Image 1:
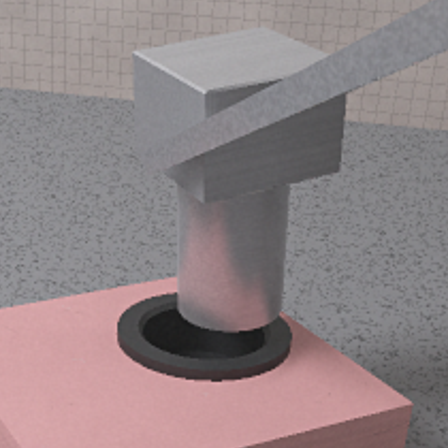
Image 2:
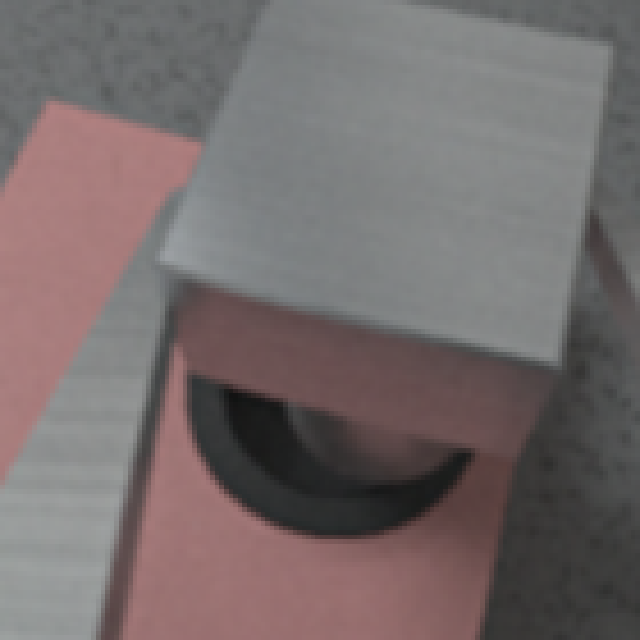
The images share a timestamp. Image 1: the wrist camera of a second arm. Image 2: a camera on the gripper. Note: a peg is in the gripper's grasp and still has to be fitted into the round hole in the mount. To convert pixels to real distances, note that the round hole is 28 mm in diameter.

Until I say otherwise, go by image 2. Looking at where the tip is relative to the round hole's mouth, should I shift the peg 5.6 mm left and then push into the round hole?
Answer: Not yet. Tilt the peg's top 5° right and 2° farther from the camera, pivoting on its tip. Then make that move, and push it straight in.
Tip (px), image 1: (229, 304)
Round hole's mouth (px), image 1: (203, 328)
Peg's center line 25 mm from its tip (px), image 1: (232, 202)
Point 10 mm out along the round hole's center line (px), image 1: (207, 288)
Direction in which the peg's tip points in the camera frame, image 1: [0.06, 0.82, 0.57]
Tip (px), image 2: (382, 393)
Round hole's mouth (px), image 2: (337, 388)
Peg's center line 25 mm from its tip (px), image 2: (390, 311)
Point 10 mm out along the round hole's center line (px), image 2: (345, 359)
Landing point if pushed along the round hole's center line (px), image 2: (377, 407)
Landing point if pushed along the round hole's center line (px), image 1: (227, 326)
